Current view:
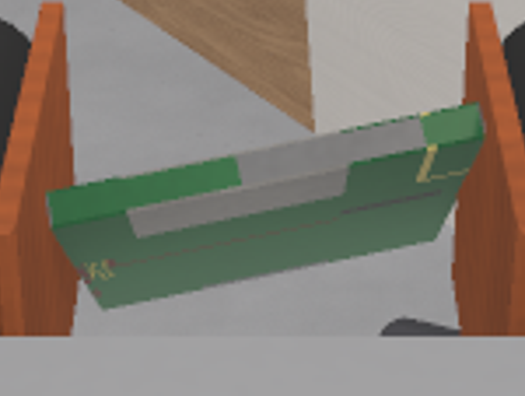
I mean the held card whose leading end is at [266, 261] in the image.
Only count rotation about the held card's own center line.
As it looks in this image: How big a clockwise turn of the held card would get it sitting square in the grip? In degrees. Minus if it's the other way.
12.1
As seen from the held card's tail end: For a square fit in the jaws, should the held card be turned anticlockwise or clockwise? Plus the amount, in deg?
Clockwise, 12.1°
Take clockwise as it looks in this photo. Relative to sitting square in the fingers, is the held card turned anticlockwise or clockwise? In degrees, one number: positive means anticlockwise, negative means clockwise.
12.1
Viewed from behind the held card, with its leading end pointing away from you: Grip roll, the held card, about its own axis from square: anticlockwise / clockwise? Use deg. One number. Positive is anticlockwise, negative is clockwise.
12.1
